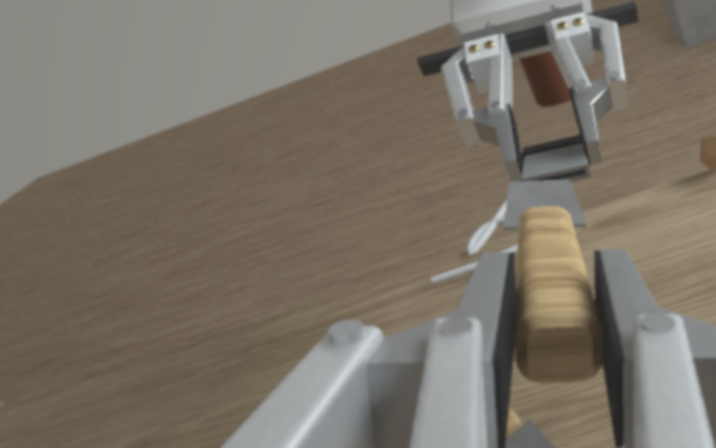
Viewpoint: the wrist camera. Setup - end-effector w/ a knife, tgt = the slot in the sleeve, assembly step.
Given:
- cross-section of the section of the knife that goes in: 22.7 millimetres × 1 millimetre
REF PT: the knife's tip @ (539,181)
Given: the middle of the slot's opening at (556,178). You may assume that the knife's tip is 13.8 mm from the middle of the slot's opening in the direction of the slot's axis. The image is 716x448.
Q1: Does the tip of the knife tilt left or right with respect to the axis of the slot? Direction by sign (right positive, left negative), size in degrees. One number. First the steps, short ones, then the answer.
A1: Tip at (539,181)
50 mm back along its center line: (543,216)
If it were straight, that would be at (537,229)
The difference has a component of 6.2 px right
At about 3.41 px/mm, that's 6.2 / 3.41 = 1.8 mm
Its rear end leans asin(1.8 / 50) = 2° that way, so its tip points left
=> -2
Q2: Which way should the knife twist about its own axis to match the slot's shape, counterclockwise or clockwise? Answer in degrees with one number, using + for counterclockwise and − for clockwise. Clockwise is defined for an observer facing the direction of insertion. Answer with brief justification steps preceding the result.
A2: Across its tip, its midline runs from (509,182) to (569,180)
Matched to the slot, that would run from (510,188) to (568,174)
So it's rolled about 11° clockwise
=> 11
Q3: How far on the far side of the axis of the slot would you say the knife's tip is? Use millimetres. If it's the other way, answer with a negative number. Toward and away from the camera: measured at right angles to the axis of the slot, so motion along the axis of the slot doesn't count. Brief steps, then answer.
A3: Tip at (539,181), slot at (556,178)
Gap along the axis ≈ 13.8 mm
Pushed straight in, it lands at (539,171)
Its miss has a component of 6.5 px toward the camera
Scale that way ≈ 2.43 px/mm
Offset = 6.5 / 2.43 = 2.7 mm
=> -2.7
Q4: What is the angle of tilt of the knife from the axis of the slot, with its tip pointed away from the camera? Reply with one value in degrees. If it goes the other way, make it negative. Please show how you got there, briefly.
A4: If it were straight, the knife would be seen about 16° from end-on
It's seen about 12° from end-on
Its rear end leans 16 - 12 = 4° toward the camera, so its tip points away from the camera
=> 4
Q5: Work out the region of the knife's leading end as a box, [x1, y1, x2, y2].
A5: [509, 179, 569, 183]
